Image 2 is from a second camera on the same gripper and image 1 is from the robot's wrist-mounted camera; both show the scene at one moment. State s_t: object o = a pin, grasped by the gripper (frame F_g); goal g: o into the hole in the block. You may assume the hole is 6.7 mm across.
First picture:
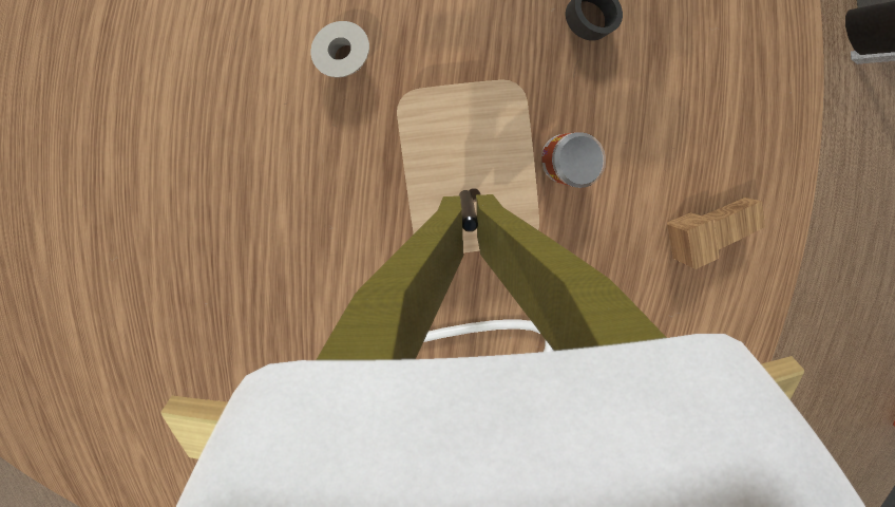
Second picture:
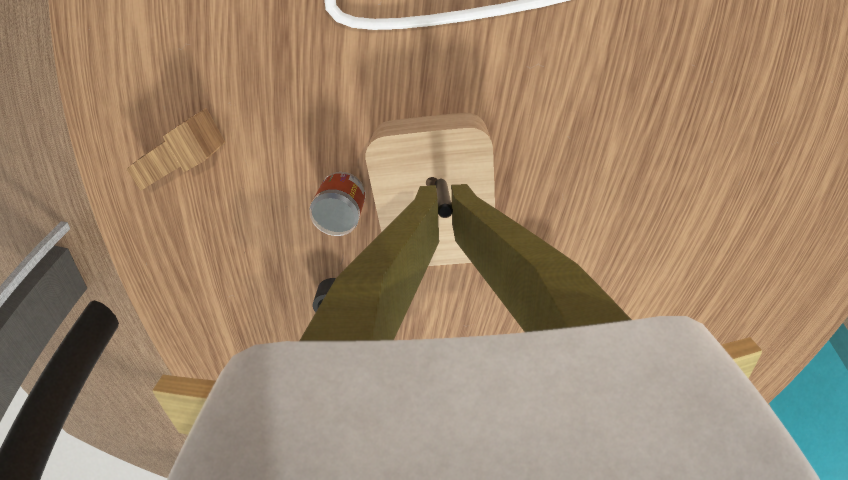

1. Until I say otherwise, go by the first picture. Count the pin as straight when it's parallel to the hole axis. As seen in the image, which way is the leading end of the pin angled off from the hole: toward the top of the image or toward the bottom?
top
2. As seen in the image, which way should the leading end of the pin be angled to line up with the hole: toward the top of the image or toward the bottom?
bottom
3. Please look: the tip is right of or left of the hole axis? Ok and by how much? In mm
4.3 mm left
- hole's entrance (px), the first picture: (473, 195)
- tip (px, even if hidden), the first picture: (465, 196)
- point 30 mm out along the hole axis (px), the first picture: (481, 202)
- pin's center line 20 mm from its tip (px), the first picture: (467, 209)
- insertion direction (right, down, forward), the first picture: [-0.04, -0.24, 0.97]
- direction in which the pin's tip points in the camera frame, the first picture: [-0.01, -0.42, 0.91]
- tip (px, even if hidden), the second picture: (440, 184)
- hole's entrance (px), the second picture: (432, 182)
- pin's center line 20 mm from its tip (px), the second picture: (442, 197)
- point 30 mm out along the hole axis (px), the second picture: (431, 214)
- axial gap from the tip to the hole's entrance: 1.8 mm
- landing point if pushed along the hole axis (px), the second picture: (440, 182)
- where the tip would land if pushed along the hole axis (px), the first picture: (465, 195)
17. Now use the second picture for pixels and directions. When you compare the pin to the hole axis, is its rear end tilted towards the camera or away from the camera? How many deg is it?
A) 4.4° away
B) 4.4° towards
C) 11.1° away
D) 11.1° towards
D
